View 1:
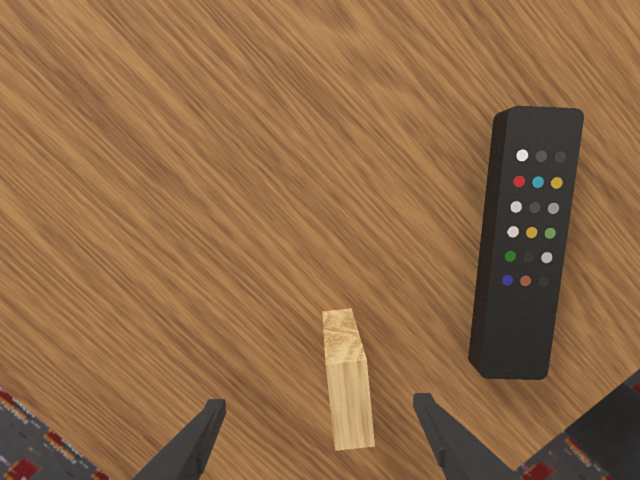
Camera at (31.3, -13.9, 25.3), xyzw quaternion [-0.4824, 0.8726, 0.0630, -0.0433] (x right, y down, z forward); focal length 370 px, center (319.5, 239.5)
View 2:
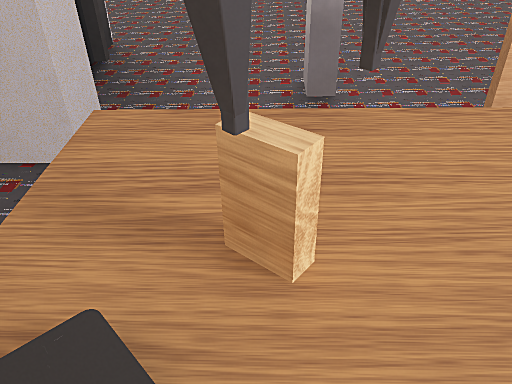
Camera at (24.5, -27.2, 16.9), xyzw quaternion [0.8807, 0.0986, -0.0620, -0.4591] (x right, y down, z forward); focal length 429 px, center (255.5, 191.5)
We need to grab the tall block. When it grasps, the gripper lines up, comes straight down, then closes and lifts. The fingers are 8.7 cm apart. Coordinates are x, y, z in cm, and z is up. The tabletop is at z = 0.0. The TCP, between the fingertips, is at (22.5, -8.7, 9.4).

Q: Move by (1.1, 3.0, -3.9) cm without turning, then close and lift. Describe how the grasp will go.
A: A finger hits the tall block on the way in.

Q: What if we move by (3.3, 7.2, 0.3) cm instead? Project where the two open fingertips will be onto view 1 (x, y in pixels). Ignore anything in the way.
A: (54, 432) and (244, 426)

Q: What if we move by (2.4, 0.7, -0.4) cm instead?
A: (185, 369) and (372, 364)

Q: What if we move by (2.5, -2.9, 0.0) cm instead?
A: (247, 331) and (440, 326)

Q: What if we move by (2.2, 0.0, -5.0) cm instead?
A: (225, 327) and (372, 323)

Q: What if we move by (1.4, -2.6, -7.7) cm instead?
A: (274, 300) and (406, 297)
